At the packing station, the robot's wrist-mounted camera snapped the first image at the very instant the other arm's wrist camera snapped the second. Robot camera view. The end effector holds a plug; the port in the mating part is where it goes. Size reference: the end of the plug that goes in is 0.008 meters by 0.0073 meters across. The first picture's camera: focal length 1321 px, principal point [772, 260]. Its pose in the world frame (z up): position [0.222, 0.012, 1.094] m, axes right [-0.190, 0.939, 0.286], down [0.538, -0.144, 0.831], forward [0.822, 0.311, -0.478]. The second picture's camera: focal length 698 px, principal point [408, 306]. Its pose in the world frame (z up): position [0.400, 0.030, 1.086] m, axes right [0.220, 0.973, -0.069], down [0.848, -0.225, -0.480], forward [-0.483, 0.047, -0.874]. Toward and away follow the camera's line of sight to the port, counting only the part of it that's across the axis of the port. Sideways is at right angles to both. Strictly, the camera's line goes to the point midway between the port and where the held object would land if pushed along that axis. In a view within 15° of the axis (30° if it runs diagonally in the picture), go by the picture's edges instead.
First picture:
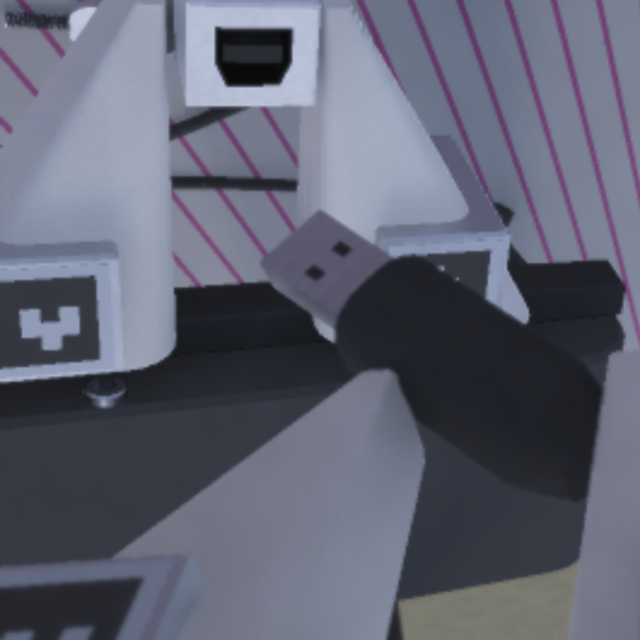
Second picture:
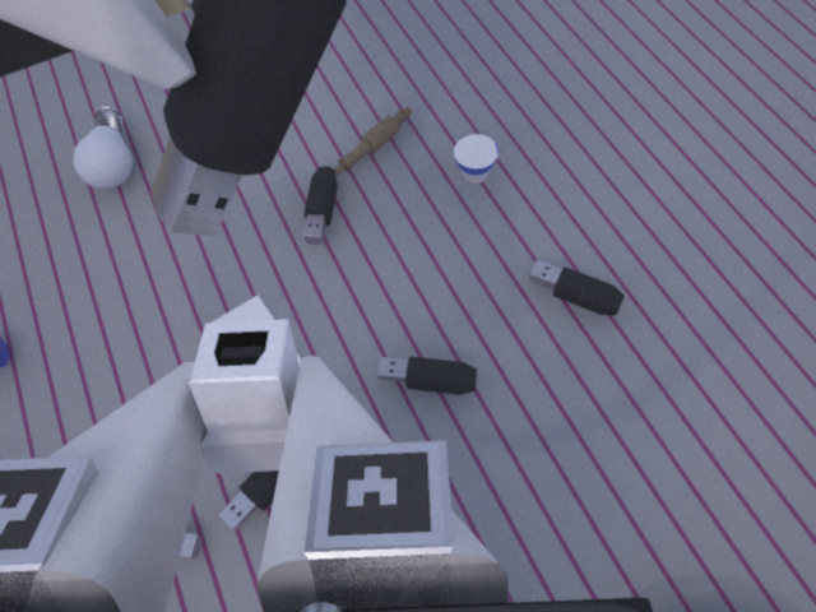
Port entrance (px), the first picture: [253, 57]
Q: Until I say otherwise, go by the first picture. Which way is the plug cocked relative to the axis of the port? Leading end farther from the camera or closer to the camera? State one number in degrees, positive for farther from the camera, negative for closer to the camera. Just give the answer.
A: -7
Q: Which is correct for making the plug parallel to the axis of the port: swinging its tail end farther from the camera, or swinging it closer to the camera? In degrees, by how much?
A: Closer, 7°
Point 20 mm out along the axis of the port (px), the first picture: [281, 154]
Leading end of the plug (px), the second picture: [187, 216]
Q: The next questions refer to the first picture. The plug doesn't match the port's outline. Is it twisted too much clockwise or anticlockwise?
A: anticlockwise
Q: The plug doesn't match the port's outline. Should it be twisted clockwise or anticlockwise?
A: clockwise
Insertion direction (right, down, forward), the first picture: [-0.41, -0.61, 0.68]
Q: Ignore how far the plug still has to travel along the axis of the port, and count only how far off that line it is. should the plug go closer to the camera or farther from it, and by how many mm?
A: closer to the camera, 5.5 mm
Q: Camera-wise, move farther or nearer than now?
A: Nearer
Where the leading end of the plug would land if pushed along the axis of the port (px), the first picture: [255, 99]
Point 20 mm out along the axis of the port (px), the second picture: [211, 251]
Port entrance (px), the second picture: [240, 348]
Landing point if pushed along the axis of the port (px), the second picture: [237, 373]
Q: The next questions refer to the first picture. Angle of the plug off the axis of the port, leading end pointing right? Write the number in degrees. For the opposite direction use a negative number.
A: -30
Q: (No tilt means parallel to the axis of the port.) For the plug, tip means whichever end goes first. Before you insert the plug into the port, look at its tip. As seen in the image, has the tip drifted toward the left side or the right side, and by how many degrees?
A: The left side, 30 degrees
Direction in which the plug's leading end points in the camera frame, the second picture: [-0.48, 0.67, 0.57]
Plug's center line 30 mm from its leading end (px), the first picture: [519, 406]
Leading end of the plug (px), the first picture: [299, 255]
